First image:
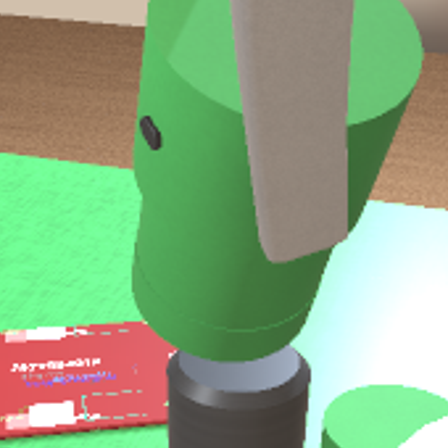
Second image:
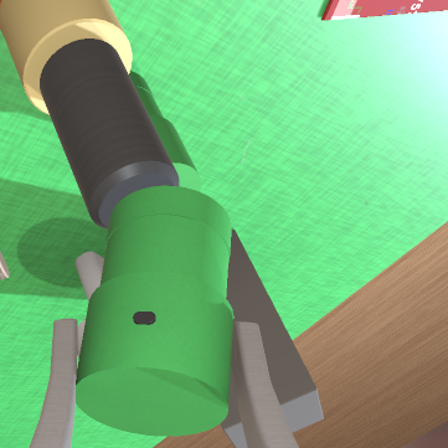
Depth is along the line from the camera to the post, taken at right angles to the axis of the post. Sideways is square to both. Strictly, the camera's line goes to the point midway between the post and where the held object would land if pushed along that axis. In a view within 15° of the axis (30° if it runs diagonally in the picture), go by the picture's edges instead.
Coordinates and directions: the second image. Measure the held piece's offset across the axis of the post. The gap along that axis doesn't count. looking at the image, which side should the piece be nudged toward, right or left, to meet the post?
left
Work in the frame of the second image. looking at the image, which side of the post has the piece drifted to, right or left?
right
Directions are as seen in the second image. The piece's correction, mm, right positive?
-4.8 mm
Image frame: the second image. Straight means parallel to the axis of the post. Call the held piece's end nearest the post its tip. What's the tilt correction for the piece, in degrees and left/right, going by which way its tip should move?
24° left
